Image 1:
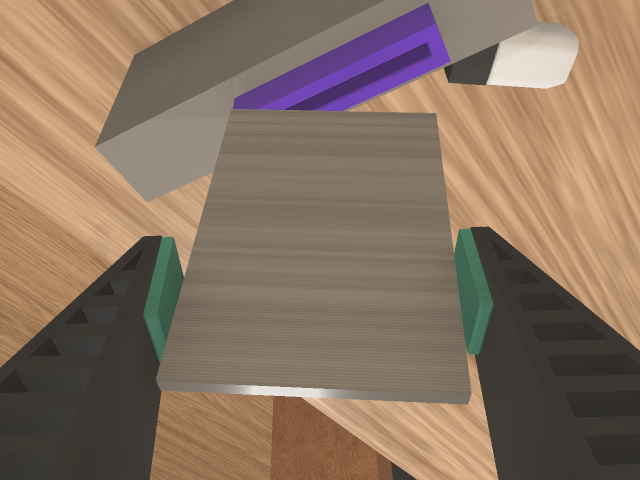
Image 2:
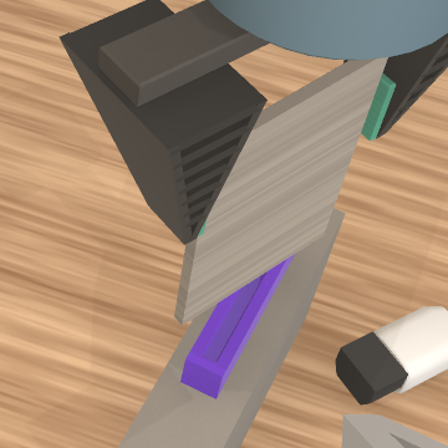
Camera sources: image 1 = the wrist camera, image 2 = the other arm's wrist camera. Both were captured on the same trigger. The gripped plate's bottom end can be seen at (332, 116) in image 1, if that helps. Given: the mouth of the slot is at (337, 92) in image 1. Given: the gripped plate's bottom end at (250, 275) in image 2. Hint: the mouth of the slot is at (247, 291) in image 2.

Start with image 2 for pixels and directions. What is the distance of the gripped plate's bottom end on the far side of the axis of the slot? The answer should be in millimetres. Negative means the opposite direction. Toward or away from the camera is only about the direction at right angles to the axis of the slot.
-1.8
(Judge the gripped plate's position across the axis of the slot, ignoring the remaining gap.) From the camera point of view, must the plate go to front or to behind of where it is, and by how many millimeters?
To behind, 1.8 mm
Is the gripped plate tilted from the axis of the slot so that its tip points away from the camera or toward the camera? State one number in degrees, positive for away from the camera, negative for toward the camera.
6
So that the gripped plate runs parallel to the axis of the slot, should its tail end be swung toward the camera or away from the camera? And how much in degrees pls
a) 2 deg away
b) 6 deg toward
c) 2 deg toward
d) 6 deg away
d
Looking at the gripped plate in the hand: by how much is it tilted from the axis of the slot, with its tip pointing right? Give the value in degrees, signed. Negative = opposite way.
0
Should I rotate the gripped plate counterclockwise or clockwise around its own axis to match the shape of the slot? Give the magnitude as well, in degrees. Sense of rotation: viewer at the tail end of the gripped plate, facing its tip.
26 deg counterclockwise
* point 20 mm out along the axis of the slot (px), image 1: (340, 134)
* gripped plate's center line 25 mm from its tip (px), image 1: (327, 179)
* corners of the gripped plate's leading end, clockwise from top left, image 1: (231, 108), (436, 112), (434, 124), (233, 119)
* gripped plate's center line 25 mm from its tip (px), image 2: (263, 228)
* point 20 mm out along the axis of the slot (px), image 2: (258, 251)
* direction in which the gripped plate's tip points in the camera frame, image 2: [-0.02, 0.52, 0.85]
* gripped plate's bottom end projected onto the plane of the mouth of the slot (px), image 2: (244, 295)
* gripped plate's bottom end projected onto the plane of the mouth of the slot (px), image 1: (331, 95)
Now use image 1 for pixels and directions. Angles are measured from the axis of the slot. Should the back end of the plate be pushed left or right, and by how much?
Right, 5°
